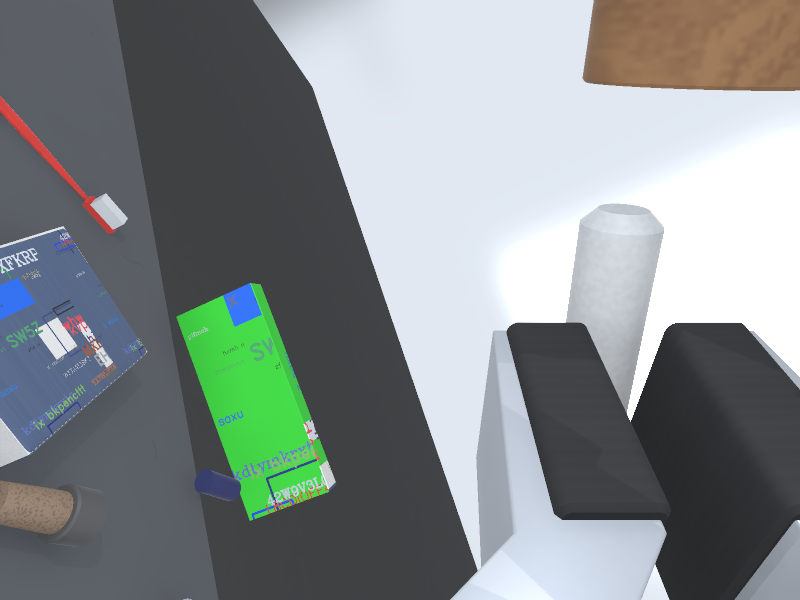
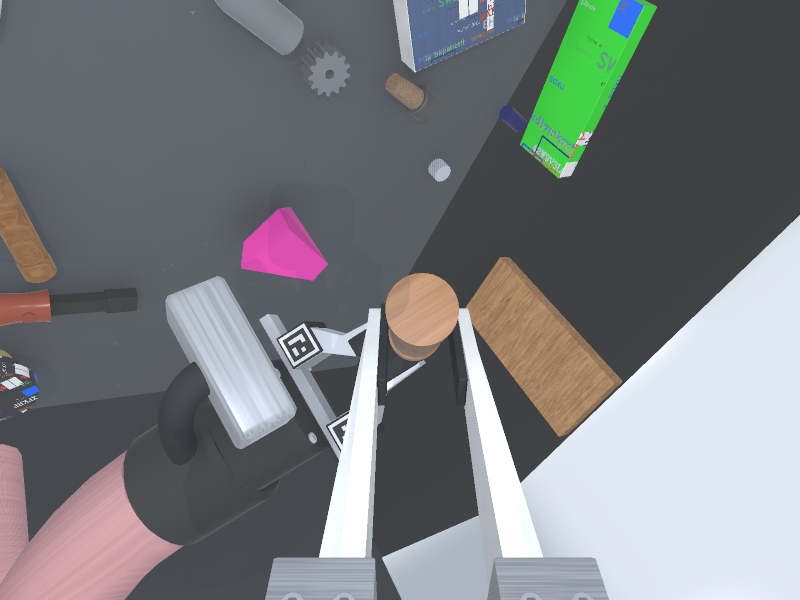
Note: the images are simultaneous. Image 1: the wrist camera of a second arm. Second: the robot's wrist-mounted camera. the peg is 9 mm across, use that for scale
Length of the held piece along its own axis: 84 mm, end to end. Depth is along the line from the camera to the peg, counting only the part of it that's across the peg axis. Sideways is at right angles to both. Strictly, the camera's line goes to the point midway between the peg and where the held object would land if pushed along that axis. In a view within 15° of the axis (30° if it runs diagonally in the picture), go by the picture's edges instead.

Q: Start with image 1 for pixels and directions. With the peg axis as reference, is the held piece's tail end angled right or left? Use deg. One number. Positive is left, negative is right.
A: -1.2
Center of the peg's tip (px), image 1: [623, 209]
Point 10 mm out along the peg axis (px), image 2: [415, 326]
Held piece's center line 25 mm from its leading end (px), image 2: [415, 330]
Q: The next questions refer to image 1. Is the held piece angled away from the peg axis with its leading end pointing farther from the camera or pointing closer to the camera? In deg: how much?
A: 1.3 degrees farther
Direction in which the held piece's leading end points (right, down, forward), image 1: [-0.01, 0.91, 0.42]
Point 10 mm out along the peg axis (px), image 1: [639, 115]
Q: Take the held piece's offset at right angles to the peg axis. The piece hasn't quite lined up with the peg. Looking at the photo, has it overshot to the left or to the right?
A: It has overshot to the right.
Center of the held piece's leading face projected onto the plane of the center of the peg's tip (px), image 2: [413, 339]
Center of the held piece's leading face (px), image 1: [692, 84]
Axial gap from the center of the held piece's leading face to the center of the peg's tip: 1.3 cm
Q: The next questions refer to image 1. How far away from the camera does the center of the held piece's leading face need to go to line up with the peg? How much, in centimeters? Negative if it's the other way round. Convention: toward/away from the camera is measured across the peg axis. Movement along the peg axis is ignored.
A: 0.1
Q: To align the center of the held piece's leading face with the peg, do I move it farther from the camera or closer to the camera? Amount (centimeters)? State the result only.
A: 0.1 cm farther
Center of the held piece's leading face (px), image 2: [414, 336]
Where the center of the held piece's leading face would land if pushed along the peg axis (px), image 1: [666, 215]
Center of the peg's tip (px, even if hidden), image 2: [414, 329]
